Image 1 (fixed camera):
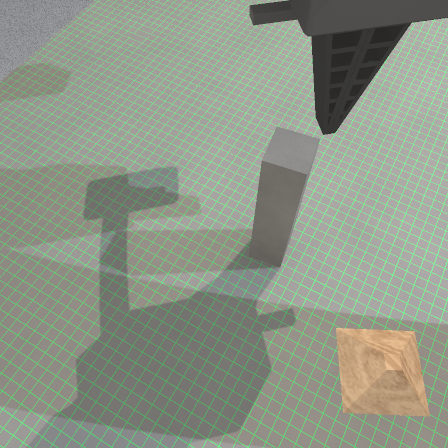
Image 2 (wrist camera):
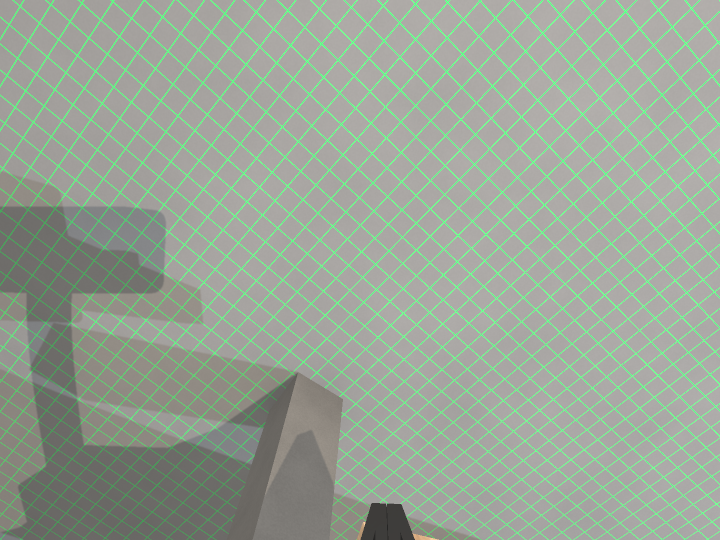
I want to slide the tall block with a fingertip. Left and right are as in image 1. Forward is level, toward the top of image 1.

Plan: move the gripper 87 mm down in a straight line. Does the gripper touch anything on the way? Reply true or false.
true
